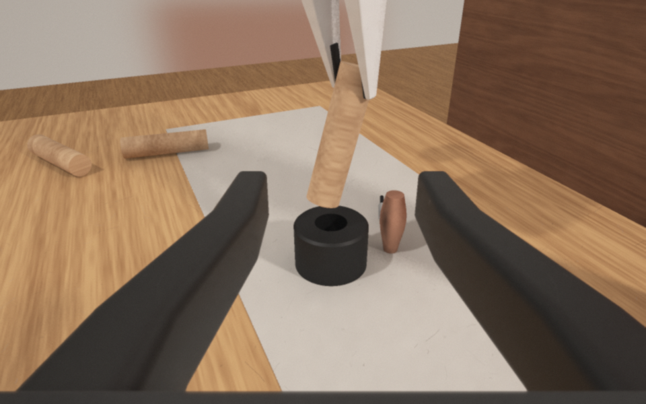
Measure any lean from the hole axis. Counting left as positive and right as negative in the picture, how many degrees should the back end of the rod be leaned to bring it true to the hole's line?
14°

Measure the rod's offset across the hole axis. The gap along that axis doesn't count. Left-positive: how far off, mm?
6.1 mm

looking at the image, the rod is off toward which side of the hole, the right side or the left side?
the left side

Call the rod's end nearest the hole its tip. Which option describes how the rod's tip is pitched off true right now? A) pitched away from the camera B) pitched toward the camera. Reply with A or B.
B

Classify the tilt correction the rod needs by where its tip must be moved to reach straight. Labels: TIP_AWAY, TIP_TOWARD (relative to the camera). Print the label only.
TIP_AWAY

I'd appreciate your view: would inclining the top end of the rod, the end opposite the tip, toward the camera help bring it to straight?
Yes

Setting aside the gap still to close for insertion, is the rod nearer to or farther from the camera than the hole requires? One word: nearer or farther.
nearer
